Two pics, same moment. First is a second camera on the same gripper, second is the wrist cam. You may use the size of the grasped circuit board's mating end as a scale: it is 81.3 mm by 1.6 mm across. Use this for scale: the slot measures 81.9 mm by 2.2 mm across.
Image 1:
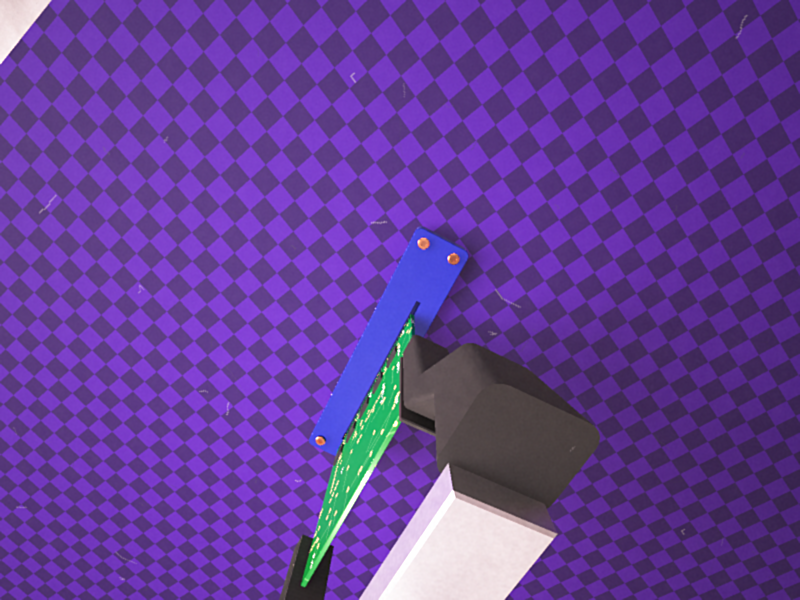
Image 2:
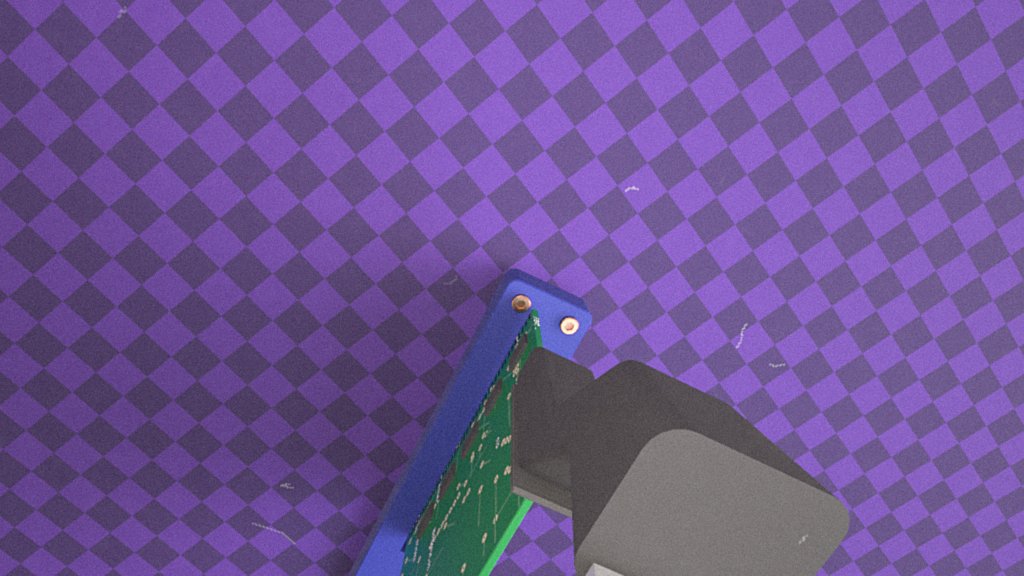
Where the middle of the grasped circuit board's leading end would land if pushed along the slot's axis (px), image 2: (469, 428)
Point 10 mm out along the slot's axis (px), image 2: (460, 466)
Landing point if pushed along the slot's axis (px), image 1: (373, 385)
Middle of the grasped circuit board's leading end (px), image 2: (469, 429)
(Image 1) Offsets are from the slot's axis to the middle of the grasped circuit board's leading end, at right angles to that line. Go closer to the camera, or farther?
Closer.
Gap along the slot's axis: 0.6 mm
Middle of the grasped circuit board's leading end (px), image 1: (373, 386)
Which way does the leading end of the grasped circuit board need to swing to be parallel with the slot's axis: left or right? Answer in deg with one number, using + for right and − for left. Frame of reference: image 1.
3
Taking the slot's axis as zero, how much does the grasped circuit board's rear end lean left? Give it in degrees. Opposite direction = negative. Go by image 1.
-3
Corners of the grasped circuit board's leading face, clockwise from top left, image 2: (529, 313), (534, 316), (415, 532), (410, 530)
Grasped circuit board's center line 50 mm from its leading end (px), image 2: (457, 554)
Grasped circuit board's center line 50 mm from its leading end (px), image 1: (361, 455)
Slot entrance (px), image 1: (378, 375)
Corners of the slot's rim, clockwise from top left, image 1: (415, 303), (419, 305), (346, 439), (342, 437)
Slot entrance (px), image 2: (461, 446)
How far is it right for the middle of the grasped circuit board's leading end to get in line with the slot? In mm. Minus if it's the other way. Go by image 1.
0.9
